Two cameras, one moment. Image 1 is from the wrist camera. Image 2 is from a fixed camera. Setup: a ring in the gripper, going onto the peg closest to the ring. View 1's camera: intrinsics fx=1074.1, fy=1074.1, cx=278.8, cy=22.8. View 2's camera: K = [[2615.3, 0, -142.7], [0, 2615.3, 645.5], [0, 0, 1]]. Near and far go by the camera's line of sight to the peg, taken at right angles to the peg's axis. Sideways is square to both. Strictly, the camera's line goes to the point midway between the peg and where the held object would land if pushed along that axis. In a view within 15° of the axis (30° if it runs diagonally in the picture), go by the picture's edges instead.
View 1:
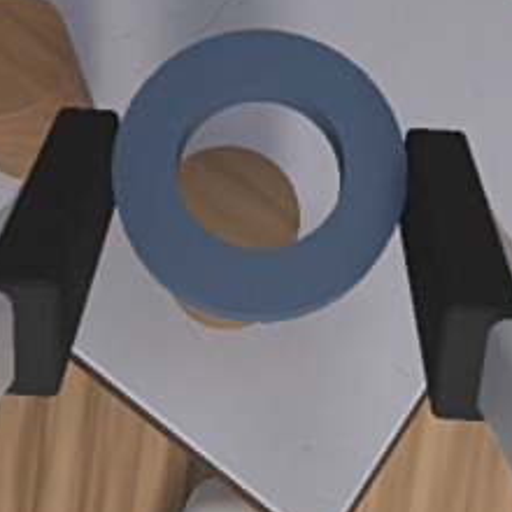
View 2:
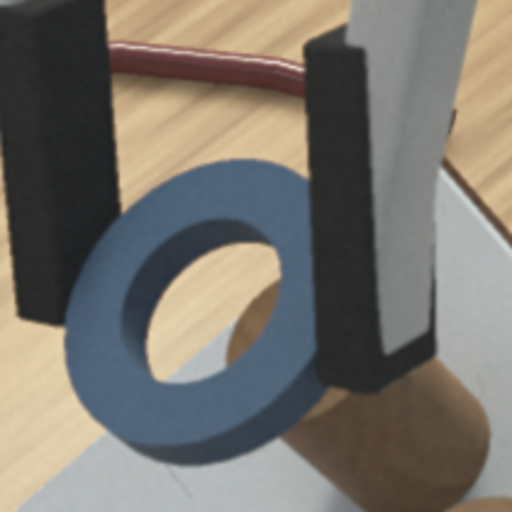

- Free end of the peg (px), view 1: (226, 216)
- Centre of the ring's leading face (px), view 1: (258, 178)
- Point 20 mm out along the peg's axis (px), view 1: (224, 177)
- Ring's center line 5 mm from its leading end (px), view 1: (260, 167)
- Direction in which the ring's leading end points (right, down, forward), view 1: [-0.05, 0.41, 0.91]
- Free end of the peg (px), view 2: (301, 343)
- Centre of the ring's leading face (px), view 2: (225, 323)
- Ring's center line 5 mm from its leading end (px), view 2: (205, 306)
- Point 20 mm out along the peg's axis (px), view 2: (226, 274)
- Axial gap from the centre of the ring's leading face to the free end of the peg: 10.5 mm
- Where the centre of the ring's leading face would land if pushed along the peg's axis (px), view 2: (263, 358)
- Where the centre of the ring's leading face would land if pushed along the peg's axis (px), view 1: (257, 198)

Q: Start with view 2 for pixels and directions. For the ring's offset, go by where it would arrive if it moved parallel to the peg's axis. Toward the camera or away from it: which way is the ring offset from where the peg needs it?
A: Away

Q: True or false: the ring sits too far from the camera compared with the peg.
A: True

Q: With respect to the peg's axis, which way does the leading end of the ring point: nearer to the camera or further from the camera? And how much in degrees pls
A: Nearer, 1.0°

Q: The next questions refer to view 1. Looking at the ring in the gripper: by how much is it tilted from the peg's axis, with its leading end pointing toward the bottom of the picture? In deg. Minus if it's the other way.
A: -0.4

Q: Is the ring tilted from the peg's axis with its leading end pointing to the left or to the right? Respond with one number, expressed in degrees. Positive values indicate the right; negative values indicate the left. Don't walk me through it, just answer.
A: -1.0

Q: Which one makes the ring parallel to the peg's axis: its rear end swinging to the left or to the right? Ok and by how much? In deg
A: Left, 1.0°
